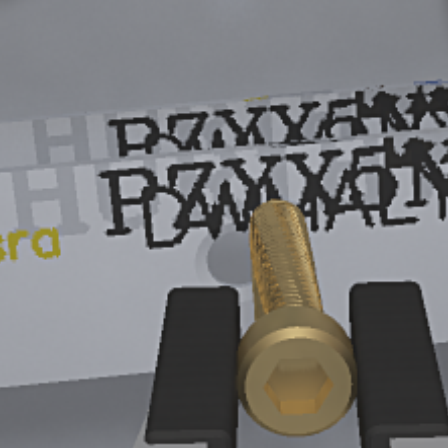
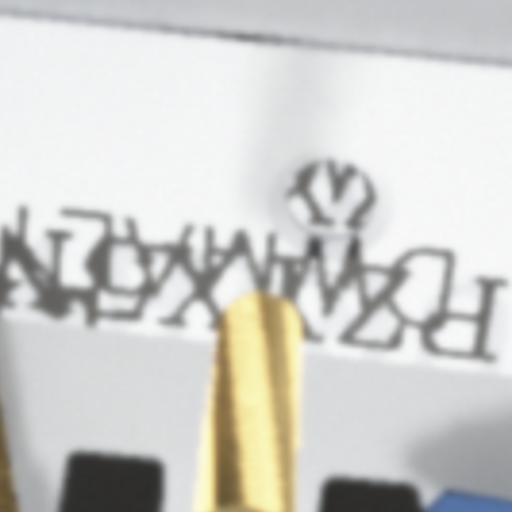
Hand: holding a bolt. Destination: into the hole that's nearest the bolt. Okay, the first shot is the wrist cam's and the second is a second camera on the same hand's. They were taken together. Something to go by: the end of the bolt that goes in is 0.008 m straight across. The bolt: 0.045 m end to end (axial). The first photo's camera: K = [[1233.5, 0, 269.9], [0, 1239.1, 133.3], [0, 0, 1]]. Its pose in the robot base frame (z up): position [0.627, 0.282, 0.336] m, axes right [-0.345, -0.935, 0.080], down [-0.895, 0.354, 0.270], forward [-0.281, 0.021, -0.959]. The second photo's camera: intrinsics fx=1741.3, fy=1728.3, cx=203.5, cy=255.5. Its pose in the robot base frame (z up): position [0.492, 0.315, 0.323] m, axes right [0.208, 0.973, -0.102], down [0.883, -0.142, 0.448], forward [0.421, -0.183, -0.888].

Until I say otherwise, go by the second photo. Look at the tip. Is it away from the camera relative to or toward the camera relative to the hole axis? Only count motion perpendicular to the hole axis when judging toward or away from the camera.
away
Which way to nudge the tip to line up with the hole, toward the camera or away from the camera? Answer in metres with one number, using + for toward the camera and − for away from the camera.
0.009
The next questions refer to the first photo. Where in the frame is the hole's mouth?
(237, 262)
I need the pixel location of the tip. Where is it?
(277, 225)
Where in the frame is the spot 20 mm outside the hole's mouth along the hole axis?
(245, 320)
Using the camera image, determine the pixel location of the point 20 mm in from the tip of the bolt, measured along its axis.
(285, 285)
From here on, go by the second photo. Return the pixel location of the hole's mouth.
(331, 204)
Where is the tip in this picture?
(258, 325)
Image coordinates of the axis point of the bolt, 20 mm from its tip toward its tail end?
(251, 437)
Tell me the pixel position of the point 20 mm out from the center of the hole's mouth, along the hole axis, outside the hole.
(322, 300)
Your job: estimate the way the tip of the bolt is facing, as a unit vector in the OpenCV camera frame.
[0.06, -0.44, 0.90]
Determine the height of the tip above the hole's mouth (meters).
0.010
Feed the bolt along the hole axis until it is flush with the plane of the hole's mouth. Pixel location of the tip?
(266, 277)
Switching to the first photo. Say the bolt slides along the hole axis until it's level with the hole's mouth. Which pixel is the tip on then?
(271, 201)
